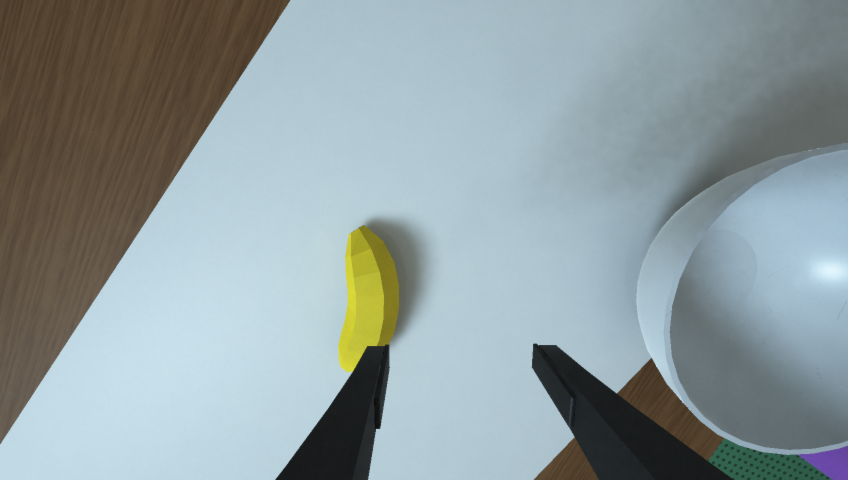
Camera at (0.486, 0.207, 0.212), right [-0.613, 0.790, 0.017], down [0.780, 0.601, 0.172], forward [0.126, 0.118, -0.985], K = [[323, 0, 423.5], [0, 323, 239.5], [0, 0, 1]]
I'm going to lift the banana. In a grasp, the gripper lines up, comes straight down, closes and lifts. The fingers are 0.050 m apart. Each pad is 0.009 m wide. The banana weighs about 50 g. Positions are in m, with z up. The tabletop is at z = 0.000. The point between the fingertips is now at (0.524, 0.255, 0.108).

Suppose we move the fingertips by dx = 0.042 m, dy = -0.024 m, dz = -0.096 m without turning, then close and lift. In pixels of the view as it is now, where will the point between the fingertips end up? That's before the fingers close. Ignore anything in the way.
(372, 305)

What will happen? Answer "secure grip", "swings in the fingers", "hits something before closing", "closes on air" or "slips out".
secure grip
